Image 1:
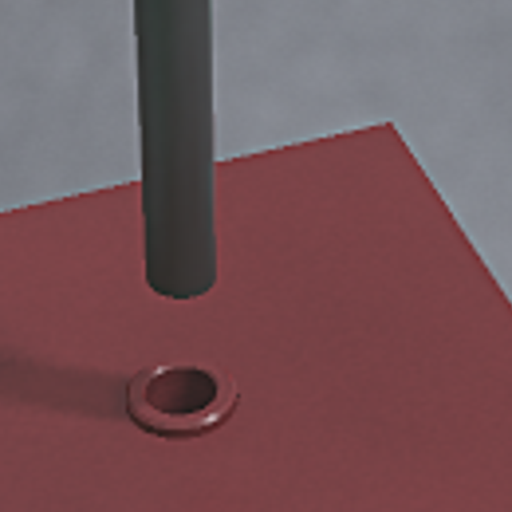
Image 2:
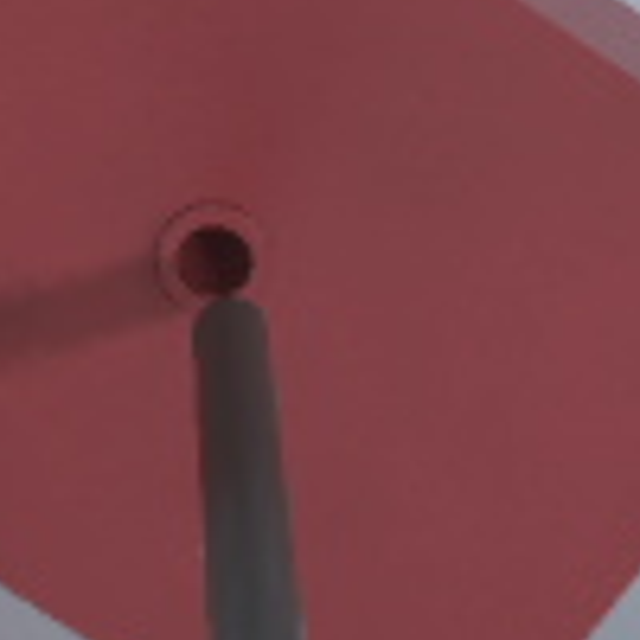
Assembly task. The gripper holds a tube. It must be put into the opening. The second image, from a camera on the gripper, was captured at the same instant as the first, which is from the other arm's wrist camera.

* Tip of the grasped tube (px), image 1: (180, 276)
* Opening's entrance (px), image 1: (180, 389)
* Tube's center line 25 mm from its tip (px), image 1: (173, 30)
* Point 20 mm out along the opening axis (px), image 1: (159, 214)
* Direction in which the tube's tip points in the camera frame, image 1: [-0.10, 0.68, 0.72]
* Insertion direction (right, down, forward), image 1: [-0.04, 0.68, 0.73]
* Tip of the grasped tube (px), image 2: (229, 331)
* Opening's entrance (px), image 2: (213, 263)
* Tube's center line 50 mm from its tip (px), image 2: (253, 609)
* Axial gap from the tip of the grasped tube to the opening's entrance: 14.2 mm
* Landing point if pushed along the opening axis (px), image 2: (234, 266)
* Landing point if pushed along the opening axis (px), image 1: (194, 397)
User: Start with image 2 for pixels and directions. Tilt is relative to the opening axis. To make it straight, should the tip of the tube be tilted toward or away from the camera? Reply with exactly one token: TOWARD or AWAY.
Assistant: TOWARD
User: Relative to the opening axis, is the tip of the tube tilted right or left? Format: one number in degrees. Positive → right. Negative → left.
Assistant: -3
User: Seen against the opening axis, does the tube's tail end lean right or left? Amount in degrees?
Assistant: Right, 3 degrees
